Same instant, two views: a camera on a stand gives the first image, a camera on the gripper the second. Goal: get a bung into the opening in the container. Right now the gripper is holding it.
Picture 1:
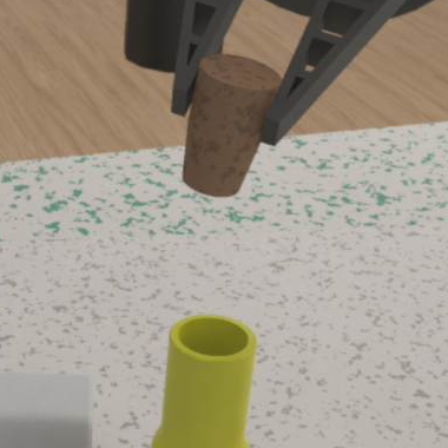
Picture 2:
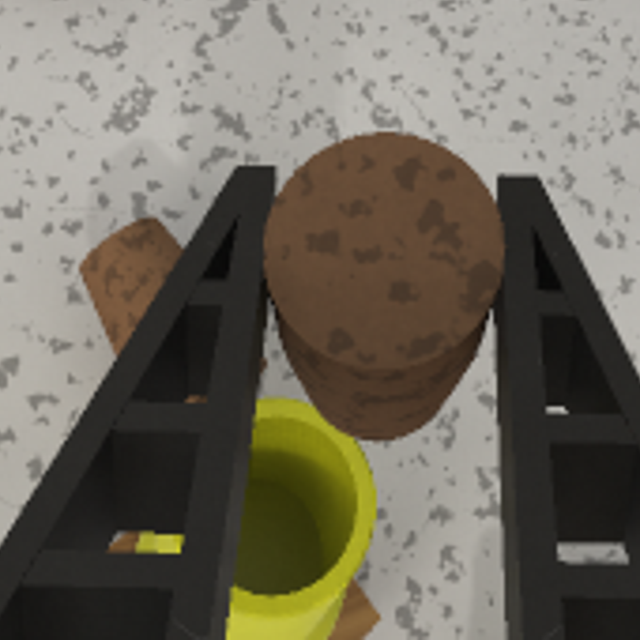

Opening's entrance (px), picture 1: (213,336)
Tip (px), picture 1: (210,182)
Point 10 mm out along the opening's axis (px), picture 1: (216,304)
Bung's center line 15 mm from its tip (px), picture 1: (226,126)
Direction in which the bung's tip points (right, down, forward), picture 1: [-0.17, 0.81, 0.56]
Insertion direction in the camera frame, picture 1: [-0.03, 0.85, 0.52]
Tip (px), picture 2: (379,360)
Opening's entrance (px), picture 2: (275,503)
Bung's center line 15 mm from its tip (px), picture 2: (382,305)
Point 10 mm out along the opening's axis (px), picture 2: (286,482)
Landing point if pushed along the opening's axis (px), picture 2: (313,478)
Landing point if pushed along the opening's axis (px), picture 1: (194,338)
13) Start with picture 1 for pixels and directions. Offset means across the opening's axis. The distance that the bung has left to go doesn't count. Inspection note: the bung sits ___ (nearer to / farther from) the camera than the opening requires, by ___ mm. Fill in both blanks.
Nearer to, 1.9 mm
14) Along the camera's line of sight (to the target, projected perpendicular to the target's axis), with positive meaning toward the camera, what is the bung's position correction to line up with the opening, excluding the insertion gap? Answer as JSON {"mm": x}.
{"mm": -1.9}
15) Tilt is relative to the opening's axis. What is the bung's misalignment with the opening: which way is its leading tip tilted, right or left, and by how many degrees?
Left, 8 degrees
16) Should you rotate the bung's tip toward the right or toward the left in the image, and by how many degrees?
Toward the right, 8°
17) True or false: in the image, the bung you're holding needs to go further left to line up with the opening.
False
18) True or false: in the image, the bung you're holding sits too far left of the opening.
True
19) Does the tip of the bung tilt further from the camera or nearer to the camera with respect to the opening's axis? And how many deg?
2 degrees further
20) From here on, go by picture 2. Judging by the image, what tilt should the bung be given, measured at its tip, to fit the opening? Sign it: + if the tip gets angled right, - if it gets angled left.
-9°
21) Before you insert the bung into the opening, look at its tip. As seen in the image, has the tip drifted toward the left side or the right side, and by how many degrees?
The right side, 9 degrees
